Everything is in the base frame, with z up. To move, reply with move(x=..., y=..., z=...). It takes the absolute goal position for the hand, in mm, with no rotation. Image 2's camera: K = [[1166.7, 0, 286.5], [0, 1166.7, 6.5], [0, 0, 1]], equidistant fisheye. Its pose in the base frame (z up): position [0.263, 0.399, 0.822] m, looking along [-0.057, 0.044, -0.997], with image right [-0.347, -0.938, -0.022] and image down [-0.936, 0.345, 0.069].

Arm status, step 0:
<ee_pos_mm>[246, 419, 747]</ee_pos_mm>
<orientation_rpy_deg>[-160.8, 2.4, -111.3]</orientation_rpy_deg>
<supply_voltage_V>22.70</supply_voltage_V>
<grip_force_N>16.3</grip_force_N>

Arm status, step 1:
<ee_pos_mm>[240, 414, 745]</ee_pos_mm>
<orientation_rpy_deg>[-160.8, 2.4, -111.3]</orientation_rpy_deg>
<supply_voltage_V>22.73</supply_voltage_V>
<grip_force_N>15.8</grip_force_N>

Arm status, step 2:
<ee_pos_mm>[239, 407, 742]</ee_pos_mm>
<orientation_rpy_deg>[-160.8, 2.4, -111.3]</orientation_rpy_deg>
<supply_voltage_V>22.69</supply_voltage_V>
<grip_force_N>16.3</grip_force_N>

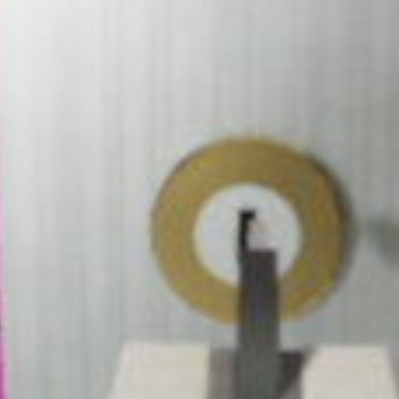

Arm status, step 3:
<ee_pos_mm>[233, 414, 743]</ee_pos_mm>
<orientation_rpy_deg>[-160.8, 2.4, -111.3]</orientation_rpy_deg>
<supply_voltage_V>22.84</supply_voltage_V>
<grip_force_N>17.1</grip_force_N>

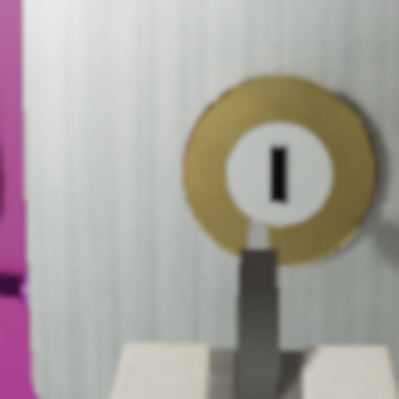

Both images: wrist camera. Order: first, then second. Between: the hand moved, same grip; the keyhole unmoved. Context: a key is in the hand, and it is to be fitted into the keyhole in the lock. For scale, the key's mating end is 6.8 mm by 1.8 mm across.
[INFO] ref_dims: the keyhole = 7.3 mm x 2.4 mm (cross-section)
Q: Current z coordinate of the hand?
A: 743 mm
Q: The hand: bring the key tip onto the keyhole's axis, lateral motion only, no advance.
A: move(x=233, y=412, z=743)
